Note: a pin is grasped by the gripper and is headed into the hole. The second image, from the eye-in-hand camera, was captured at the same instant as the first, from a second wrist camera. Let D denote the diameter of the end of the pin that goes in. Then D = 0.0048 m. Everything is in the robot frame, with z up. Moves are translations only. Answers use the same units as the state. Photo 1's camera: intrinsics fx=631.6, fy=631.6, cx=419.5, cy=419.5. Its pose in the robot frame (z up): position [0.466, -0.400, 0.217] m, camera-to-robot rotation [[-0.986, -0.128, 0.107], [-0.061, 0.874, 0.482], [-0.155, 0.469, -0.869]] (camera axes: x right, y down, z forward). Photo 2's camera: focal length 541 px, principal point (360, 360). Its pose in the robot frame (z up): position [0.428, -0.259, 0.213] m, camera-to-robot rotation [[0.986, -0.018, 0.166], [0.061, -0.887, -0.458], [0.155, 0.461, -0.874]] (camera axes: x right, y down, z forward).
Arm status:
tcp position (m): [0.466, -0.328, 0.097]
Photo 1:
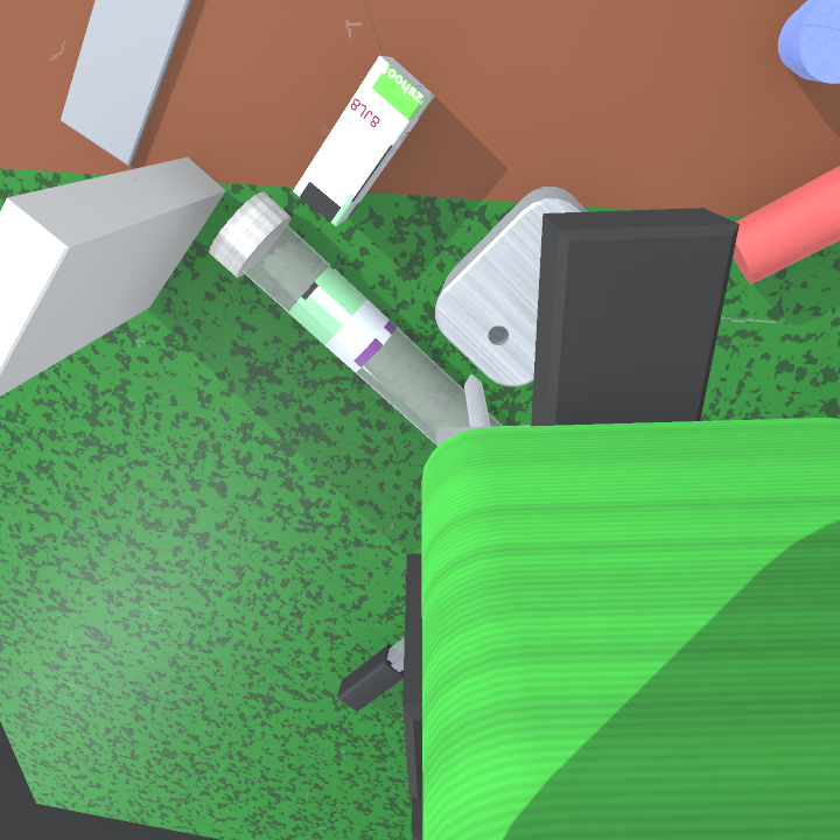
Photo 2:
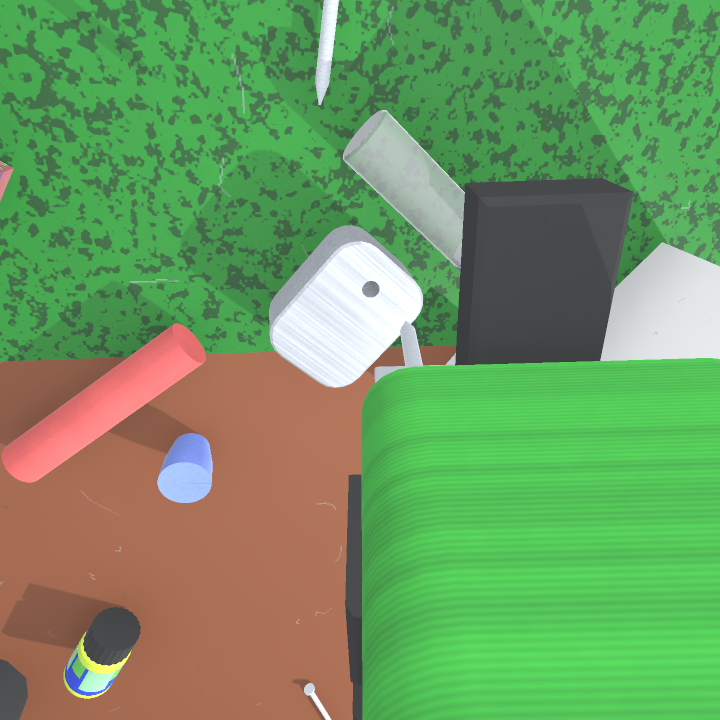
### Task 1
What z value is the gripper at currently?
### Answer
0.097
